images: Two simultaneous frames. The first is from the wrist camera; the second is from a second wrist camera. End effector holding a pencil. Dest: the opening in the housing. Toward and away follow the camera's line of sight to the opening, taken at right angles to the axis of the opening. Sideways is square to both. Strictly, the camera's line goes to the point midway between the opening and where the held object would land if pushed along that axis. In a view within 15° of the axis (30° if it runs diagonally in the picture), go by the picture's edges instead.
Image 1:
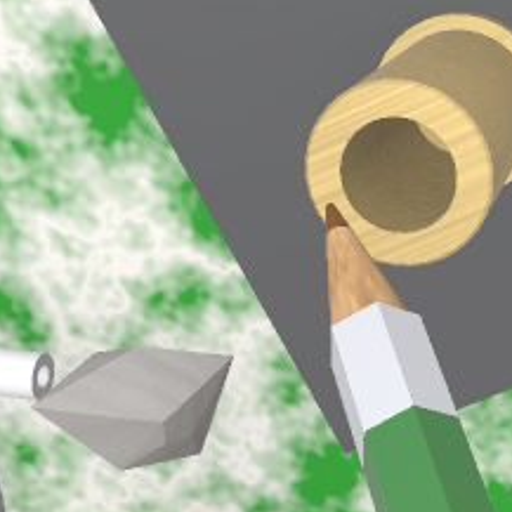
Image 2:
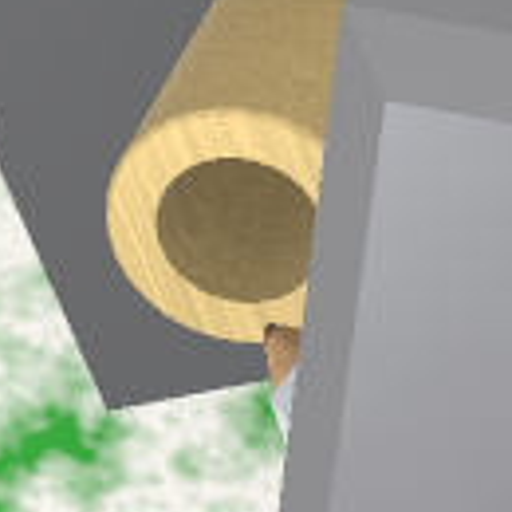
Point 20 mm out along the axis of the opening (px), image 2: (166, 391)
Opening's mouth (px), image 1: (398, 175)
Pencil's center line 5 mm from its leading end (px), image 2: (284, 345)
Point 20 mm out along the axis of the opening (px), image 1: (354, 224)

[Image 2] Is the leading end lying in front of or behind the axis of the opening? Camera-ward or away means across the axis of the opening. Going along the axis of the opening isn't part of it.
Behind

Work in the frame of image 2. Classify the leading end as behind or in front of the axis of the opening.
Behind
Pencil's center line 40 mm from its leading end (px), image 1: (420, 470)
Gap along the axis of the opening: 1.4 mm
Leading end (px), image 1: (330, 206)
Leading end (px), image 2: (269, 329)
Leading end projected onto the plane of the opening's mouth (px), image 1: (333, 203)
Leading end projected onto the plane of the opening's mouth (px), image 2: (273, 319)

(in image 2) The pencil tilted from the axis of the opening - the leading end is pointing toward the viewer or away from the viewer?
Away

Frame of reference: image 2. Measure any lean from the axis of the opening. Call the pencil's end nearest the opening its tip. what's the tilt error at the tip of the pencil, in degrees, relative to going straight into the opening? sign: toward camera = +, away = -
-30°

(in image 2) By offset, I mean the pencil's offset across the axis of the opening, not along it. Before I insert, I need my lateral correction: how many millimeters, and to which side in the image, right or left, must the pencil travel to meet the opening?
5.1 mm, left

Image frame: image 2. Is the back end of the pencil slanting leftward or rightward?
It slants rightward.
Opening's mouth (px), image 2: (239, 231)

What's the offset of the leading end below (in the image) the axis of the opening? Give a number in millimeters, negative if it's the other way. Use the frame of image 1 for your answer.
3.2

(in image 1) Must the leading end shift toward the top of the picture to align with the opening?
Yes
